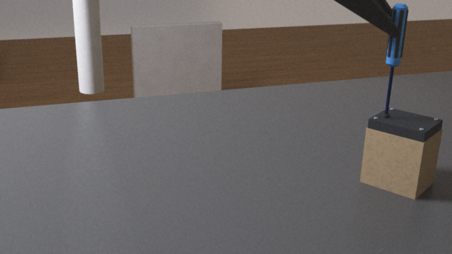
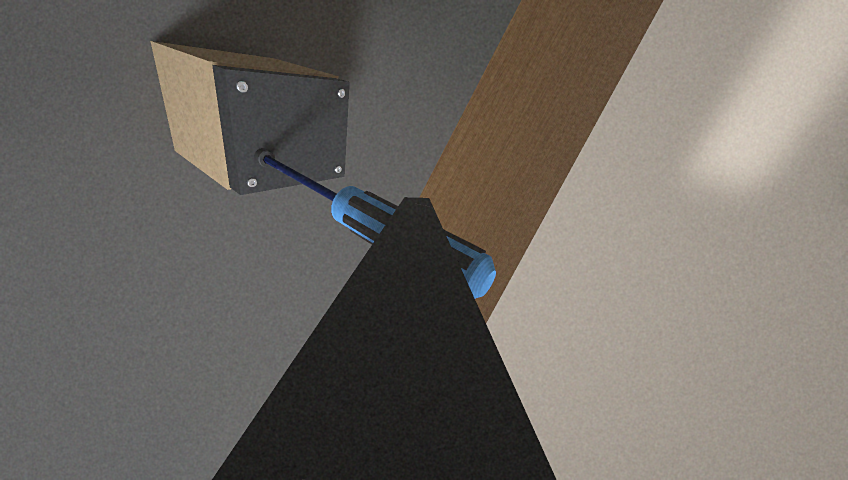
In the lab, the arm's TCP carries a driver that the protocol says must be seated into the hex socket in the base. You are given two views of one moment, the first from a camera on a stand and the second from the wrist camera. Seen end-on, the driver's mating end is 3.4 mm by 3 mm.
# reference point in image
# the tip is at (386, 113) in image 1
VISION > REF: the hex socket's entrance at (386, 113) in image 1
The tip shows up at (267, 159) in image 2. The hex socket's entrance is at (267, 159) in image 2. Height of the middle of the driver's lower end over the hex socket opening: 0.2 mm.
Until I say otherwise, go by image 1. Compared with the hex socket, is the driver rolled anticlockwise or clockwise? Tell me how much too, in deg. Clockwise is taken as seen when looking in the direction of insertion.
Can't tell exactly from this view: probably between 13° clockwise and 19° anticlockwise. I'd look again from closer, or from another side.
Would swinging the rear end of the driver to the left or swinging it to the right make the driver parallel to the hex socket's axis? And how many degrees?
0°
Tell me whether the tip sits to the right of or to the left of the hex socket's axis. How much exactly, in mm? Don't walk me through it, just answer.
0 mm
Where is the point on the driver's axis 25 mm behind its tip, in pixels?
(389, 91)
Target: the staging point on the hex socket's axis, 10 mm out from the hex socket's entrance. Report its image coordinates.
(387, 104)
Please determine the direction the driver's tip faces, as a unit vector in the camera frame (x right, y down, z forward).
[-0.02, 0.94, 0.35]
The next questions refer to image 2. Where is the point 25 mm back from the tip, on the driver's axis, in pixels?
(299, 177)
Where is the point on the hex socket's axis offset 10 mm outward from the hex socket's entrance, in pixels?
(279, 166)
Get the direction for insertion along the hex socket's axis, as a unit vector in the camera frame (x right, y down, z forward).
[-0.77, -0.44, 0.47]
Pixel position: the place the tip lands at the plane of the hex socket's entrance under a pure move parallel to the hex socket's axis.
(267, 159)
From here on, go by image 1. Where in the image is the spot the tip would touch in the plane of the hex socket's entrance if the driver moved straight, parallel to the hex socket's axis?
(386, 113)
